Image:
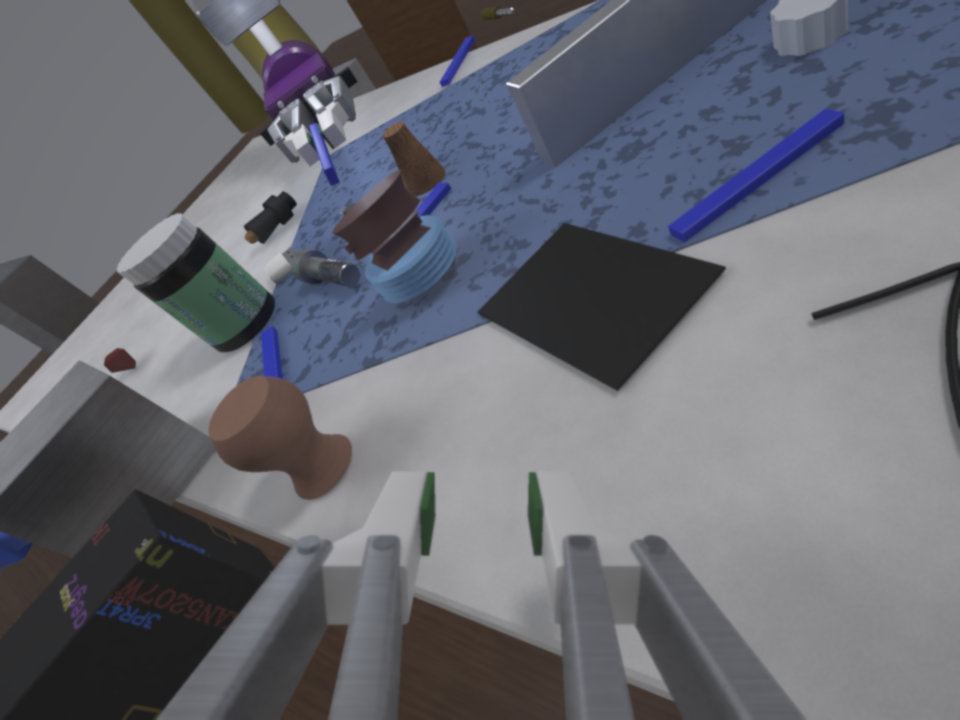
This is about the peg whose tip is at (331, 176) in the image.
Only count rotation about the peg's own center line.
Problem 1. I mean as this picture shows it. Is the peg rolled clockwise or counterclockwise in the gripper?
Clockwise

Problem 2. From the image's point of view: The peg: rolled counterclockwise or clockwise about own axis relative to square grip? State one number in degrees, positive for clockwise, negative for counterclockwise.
13

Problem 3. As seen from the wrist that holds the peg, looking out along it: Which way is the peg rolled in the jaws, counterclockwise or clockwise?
Counterclockwise

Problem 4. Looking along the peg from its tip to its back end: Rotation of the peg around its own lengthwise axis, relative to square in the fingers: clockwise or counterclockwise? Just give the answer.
Clockwise
